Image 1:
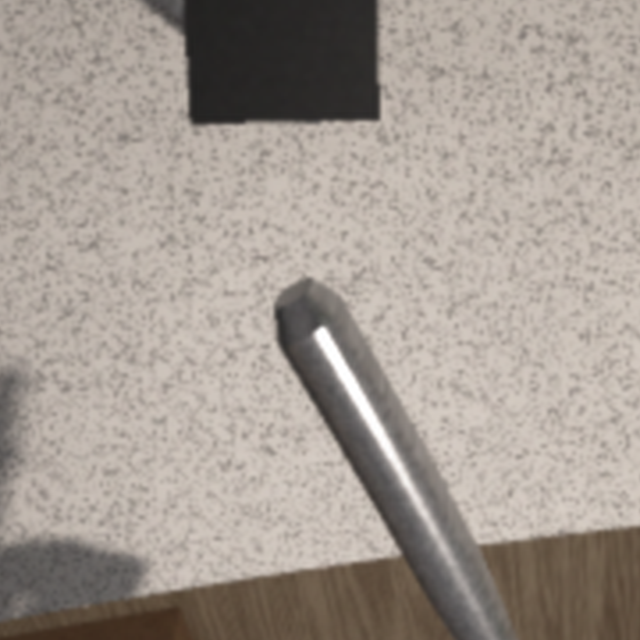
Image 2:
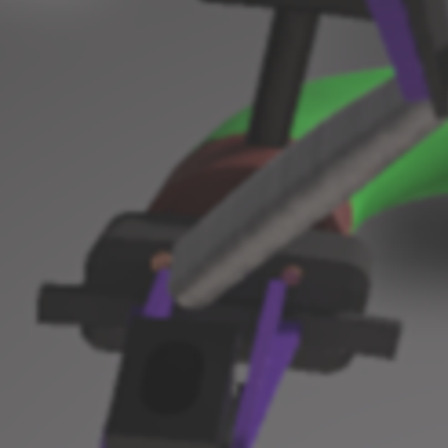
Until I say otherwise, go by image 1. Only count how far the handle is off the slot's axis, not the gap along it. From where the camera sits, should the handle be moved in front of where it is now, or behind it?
behind
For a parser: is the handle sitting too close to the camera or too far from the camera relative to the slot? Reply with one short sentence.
It is too close to the camera.
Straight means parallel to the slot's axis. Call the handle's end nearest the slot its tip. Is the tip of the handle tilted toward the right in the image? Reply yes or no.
no
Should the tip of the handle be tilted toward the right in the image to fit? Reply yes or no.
yes
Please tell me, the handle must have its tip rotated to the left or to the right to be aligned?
To the right.
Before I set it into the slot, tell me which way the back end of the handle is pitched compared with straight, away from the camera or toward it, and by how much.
Away from the camera by 2°
